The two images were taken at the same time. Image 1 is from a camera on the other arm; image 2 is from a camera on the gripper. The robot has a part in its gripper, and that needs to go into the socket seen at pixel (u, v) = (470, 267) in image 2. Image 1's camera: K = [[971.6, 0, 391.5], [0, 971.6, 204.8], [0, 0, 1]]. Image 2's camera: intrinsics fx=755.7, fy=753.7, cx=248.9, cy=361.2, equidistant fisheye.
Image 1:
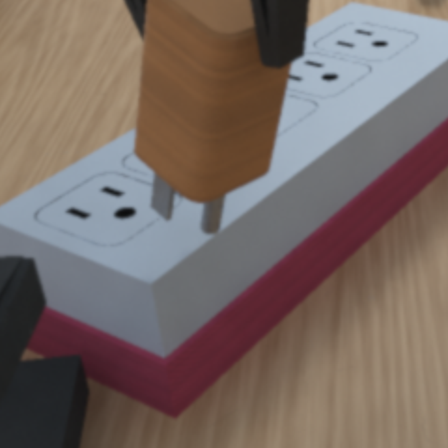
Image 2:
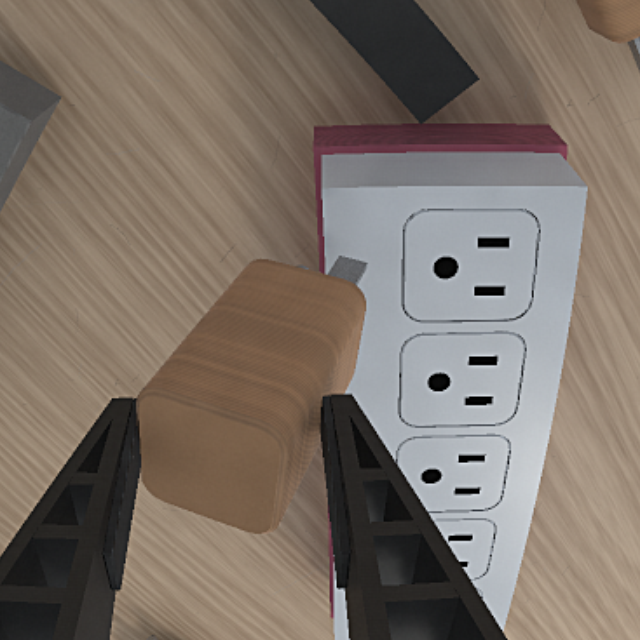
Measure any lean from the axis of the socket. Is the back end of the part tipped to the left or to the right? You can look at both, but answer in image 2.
left
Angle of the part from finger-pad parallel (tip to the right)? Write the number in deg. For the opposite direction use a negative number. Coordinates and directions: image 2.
+22.2
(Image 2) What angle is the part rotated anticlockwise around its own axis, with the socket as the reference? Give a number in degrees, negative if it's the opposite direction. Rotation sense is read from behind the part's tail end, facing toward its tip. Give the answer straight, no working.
-9.1
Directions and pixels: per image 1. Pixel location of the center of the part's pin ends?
x=194, y=215
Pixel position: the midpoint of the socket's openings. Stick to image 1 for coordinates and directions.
x=109, y=207
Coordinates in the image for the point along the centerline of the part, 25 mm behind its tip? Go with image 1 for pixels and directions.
x=205, y=138
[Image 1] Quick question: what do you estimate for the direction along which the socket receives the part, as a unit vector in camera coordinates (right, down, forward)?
[0.02, 0.85, 0.53]
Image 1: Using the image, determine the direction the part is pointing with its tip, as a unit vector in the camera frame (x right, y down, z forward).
[-0.24, 0.73, 0.64]
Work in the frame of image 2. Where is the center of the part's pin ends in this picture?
x=327, y=280
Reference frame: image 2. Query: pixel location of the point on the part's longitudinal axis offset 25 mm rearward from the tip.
x=289, y=339
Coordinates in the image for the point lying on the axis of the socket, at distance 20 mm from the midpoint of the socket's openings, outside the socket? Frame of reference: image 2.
x=485, y=310
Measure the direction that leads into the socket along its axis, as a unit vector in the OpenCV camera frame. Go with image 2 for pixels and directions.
[0.09, -0.56, 0.82]
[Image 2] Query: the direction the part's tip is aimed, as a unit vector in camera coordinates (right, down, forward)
[0.38, -0.55, 0.75]
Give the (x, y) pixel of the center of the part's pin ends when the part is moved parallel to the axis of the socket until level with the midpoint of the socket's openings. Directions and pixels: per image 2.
x=327, y=261
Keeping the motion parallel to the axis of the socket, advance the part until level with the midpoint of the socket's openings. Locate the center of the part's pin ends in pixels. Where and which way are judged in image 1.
x=198, y=245
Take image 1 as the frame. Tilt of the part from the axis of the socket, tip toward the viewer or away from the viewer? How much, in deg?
12.7 degrees away
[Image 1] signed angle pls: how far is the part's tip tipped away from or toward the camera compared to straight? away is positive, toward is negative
+12.7°
